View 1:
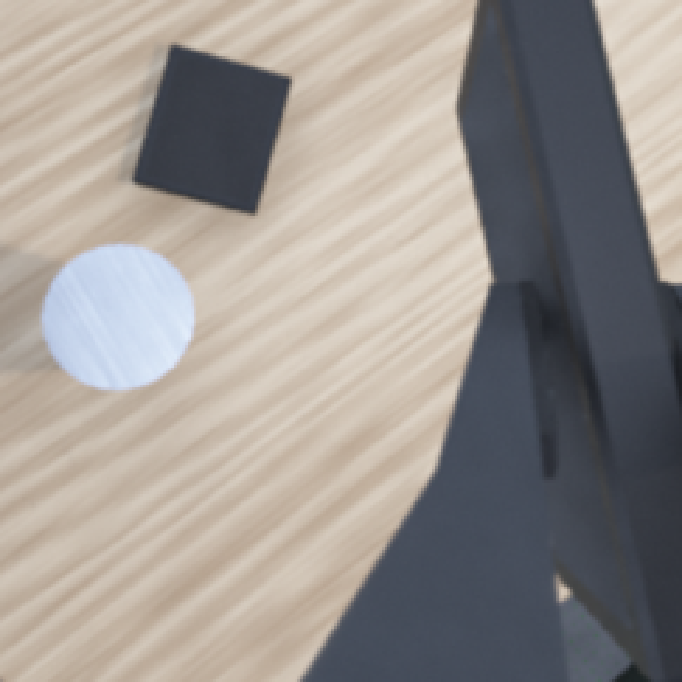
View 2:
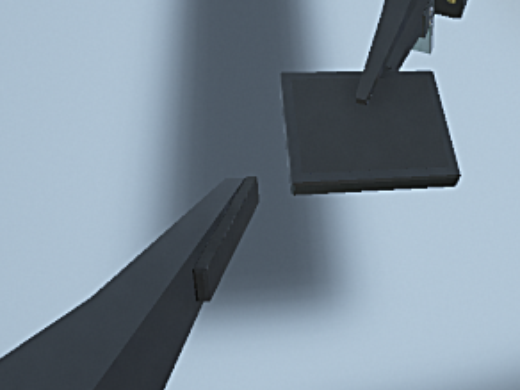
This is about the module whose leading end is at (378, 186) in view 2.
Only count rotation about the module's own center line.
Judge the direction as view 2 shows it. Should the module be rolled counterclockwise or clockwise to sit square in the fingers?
Counterclockwise

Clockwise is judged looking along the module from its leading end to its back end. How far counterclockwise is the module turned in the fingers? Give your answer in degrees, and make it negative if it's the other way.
-12

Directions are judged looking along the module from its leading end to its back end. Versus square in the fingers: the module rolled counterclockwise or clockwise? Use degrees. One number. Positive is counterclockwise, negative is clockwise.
-12
